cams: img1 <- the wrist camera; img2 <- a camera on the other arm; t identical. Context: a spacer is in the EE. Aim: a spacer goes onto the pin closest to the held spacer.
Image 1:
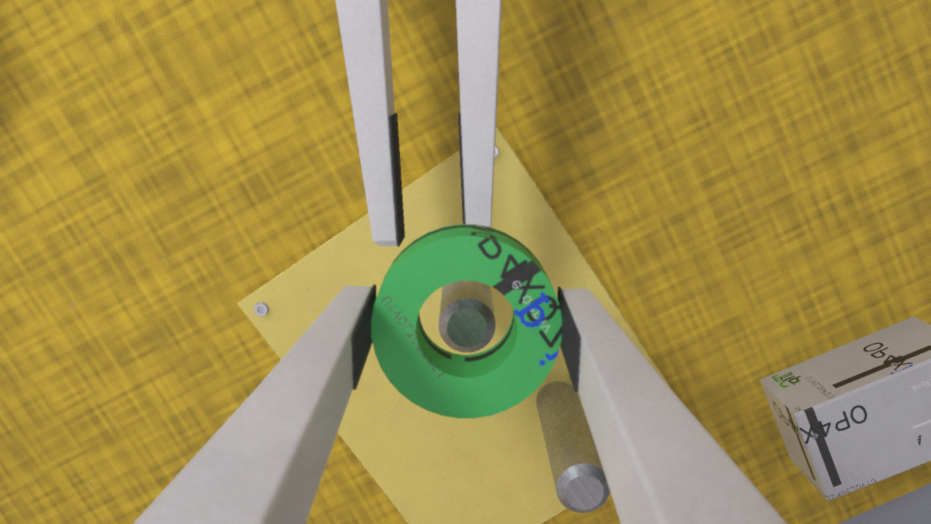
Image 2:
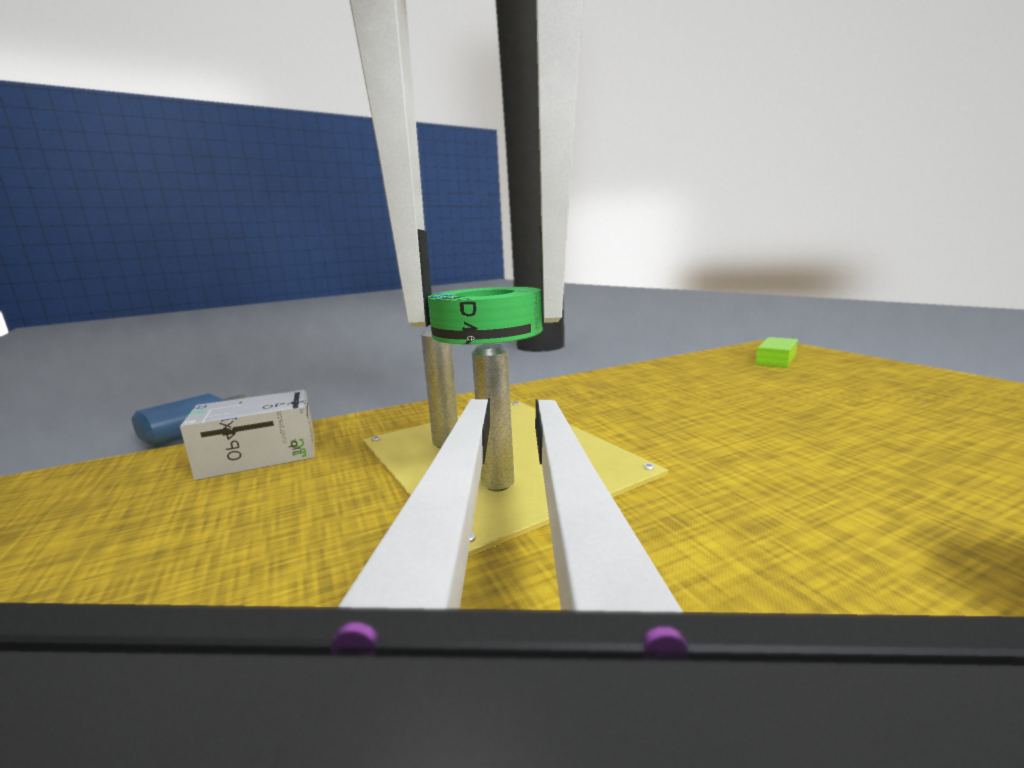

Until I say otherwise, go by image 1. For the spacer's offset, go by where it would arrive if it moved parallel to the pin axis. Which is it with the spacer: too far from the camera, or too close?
Too close to the camera, 6.1 mm.
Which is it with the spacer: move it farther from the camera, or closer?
Move it farther from the camera, 6.1 mm.
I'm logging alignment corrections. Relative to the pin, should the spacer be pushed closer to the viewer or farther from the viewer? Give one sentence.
It should be pushed farther from the viewer.
